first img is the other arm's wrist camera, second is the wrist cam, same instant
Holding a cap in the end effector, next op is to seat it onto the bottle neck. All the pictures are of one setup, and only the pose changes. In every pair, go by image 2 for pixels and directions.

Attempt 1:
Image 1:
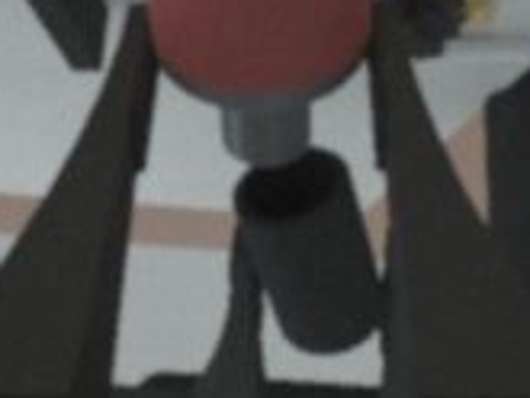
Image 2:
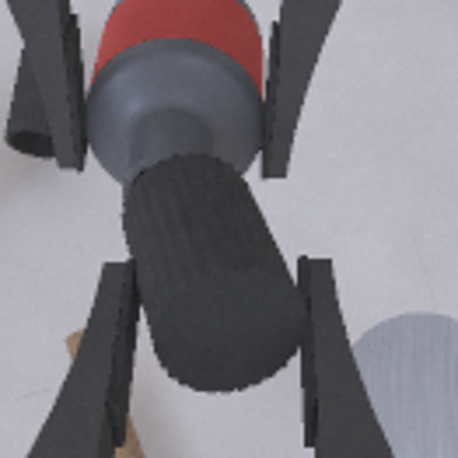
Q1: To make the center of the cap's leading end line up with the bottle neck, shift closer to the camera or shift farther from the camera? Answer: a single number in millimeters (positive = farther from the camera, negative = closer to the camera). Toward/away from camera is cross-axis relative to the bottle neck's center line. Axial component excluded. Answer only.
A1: 3.2
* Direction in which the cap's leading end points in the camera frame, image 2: [-0.19, -0.58, 0.79]
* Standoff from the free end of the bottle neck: 8.3 mm

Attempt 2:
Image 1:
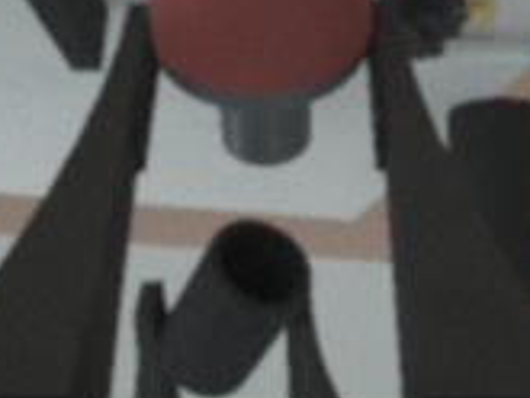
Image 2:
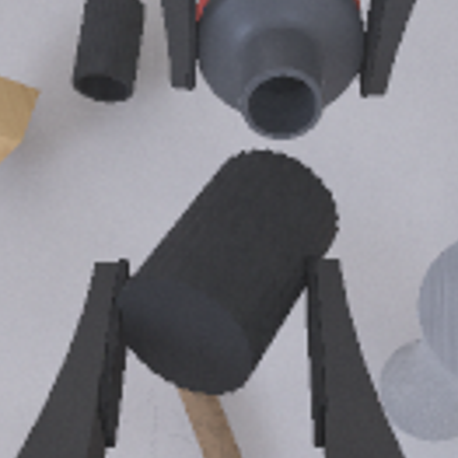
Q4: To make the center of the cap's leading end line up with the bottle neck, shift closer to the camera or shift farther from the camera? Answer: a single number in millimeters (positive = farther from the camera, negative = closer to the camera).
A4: 1.7
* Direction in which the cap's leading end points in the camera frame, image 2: [0.45, -0.62, 0.65]
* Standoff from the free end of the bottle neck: 30.6 mm

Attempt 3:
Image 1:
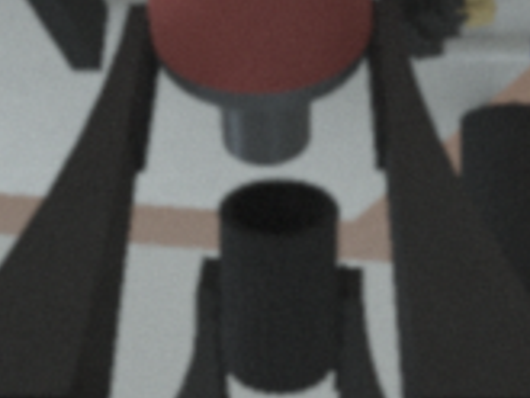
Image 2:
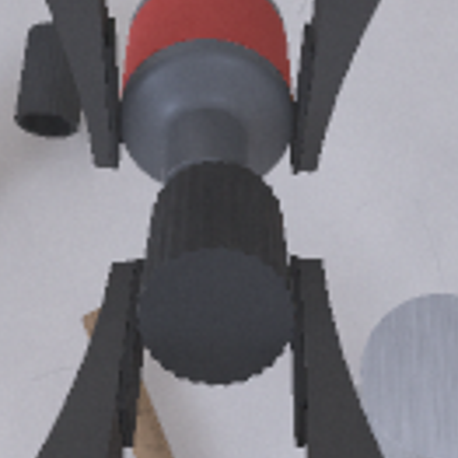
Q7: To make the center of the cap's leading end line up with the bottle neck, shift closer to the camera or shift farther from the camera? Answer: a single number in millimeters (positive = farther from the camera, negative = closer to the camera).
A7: 4.2
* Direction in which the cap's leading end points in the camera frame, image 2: [0.02, -0.46, 0.89]
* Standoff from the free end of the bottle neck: 12.4 mm

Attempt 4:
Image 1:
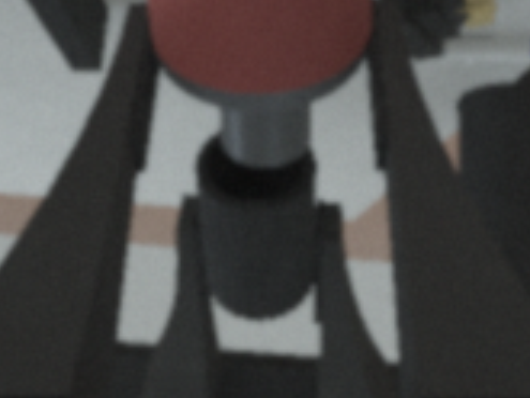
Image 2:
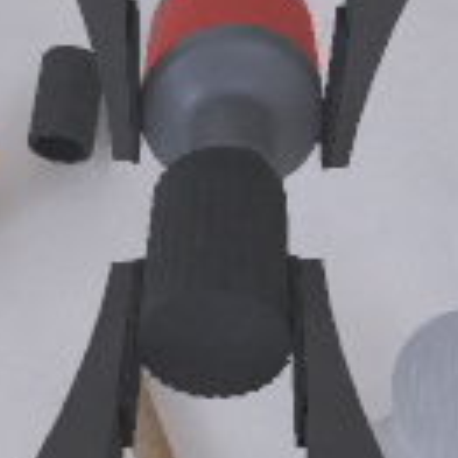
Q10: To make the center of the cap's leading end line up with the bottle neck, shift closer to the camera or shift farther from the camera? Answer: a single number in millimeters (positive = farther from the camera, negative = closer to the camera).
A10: 0.4
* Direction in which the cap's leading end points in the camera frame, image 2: [0.04, -0.68, 0.73]
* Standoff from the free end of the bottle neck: 5.8 mm

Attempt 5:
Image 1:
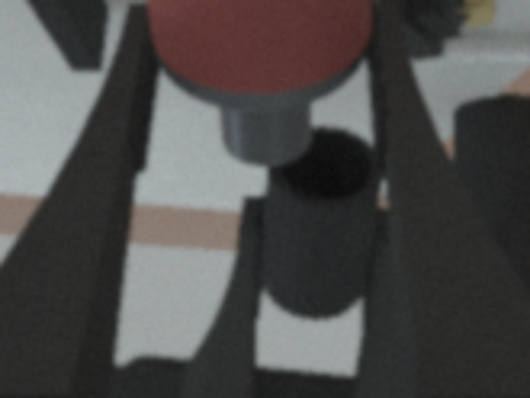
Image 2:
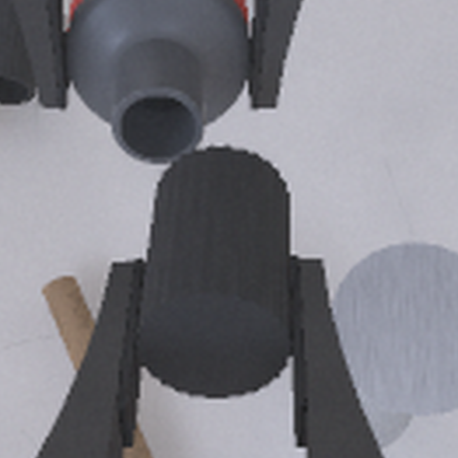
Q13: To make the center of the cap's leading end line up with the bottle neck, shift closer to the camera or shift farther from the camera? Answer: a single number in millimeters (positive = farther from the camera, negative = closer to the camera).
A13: -5.5
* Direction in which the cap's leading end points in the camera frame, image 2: [0.06, -0.70, 0.72]
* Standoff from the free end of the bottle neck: 11.7 mm

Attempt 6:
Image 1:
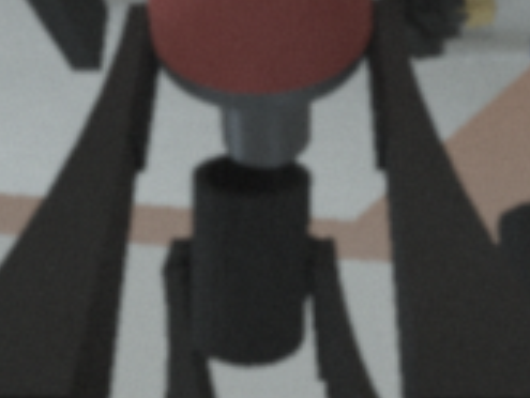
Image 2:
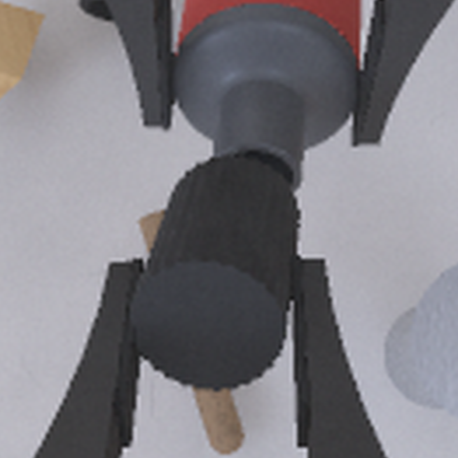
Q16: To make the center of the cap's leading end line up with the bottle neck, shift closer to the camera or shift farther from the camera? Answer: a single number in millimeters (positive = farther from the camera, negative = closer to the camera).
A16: 0.2
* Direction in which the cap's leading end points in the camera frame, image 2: [0.15, -0.54, 0.83]
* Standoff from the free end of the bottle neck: 8.5 mm
